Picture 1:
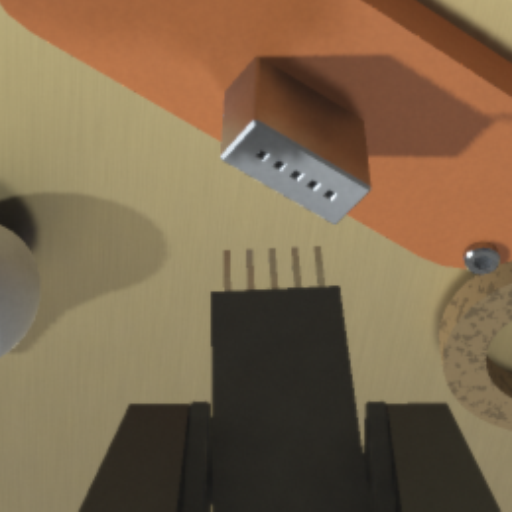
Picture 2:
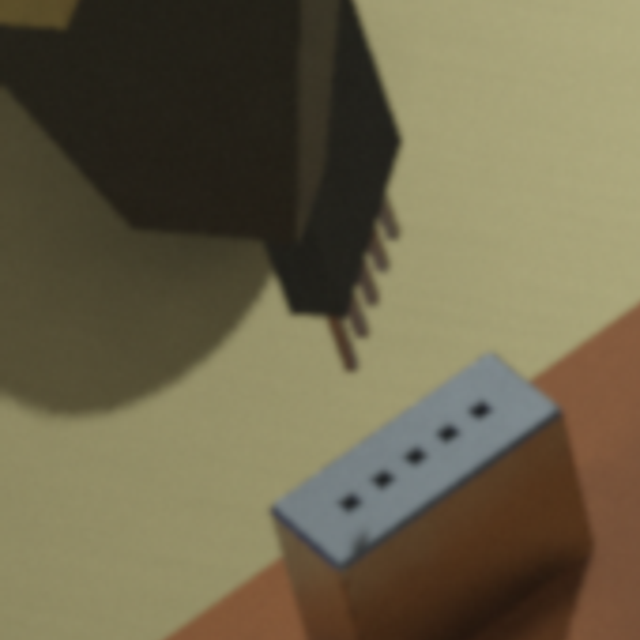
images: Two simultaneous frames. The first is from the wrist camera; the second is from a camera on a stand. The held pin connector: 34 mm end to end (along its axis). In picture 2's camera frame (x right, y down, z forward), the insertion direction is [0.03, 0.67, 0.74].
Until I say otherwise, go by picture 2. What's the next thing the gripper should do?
Swing the held pin connector's tail end 3° to the right and 2° further from the camera, pivoting on its tip. Turn it 37° clockwise, as seen from its tail end. Move the held pin connector 3 mm nearer to the camera. Then push it straight in.
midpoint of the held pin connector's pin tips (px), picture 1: (271, 250)
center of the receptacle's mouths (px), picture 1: (296, 175)
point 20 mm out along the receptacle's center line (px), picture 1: (299, 301)
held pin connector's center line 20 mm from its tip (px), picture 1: (283, 402)
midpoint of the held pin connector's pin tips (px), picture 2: (373, 301)
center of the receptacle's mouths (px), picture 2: (415, 456)
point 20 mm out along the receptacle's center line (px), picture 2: (358, 241)
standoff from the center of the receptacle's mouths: 11 mm
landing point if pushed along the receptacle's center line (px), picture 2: (404, 418)
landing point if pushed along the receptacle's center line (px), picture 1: (272, 185)
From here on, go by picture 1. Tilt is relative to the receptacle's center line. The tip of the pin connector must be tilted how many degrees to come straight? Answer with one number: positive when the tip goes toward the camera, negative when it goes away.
-2°
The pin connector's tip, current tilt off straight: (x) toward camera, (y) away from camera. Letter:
x
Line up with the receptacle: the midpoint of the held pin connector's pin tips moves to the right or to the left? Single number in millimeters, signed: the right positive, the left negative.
+3
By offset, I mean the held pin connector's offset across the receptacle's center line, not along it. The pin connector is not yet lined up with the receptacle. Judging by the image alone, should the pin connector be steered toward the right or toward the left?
Toward the right
